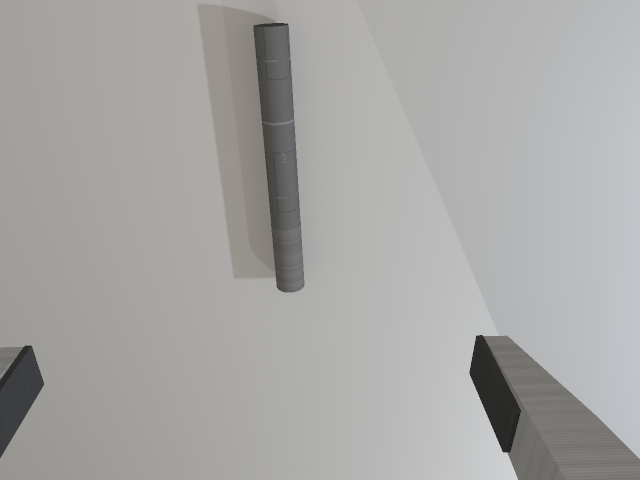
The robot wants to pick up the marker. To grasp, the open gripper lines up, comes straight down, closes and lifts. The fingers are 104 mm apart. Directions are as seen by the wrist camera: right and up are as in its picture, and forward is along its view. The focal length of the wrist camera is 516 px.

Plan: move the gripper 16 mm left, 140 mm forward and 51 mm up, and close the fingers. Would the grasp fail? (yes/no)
yes

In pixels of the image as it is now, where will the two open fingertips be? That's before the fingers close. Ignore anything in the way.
(157, 197) and (361, 195)

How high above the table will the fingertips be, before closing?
15 mm
